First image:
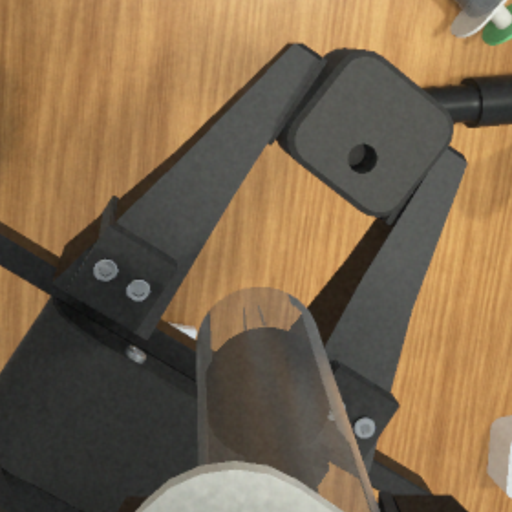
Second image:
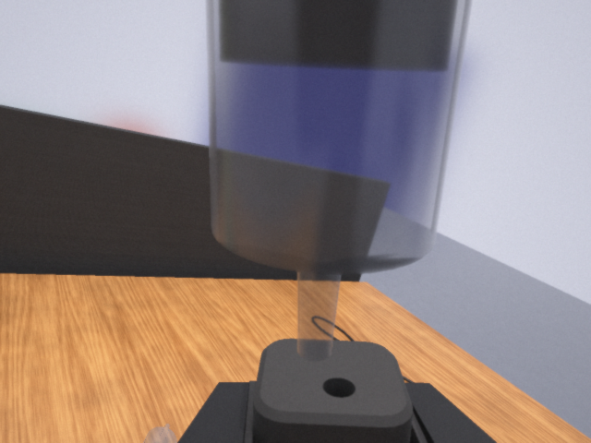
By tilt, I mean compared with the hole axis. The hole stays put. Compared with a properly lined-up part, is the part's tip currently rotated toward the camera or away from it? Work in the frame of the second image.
The tip is rotated 5° away from the camera.
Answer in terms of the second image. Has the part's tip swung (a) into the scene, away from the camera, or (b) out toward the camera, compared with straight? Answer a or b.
a
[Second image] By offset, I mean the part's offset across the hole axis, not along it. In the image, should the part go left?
No
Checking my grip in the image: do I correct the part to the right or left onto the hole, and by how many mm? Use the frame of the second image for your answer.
Right, 3.7 mm
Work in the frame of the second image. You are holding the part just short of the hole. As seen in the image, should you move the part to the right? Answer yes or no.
Yes
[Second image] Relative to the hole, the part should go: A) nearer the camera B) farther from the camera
B
